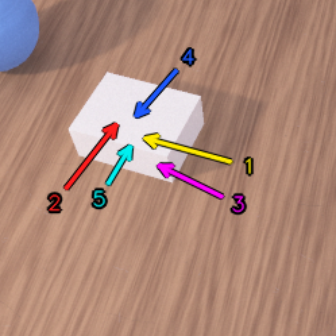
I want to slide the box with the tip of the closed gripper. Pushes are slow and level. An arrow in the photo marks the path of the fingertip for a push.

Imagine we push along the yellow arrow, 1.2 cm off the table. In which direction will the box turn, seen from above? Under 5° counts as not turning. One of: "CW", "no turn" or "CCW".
CW
